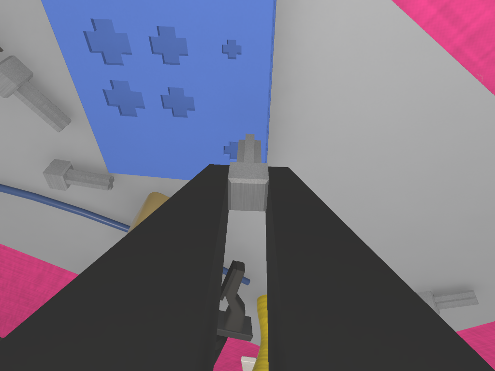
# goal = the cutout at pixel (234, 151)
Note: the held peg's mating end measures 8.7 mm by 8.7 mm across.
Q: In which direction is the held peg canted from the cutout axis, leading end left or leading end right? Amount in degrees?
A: 4° left

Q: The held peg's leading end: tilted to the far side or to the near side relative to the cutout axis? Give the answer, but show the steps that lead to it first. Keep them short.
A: Leading end at [249, 143]
30 mm back along its center line: [248, 186]
If it were straight, that would be at [238, 198]
The difference has a component of 12.4 px to the near side
At about 2.12 px/mm, that's 12.4 / 2.12 = 5.8 mm
Its rear end leans asin(5.8 / 30) = 11° that way, so its leading end points to the far side
So: Far side

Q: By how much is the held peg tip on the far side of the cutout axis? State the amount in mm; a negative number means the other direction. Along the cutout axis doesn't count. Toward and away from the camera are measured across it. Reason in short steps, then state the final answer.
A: Leading end at [249, 143], cutout at [234, 151]
Gap along the axis ≈ 12.8 mm
Pushed straight in, it lands at [253, 125]
Its miss has a component of 30.0 px to the near side
Scale that way ≈ 1.82 px/mm
Offset = 30.0 / 1.82 = 16.5 mm
So: -16.5
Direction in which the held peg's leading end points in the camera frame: [0.03, -0.56, 0.83]
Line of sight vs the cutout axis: 40°
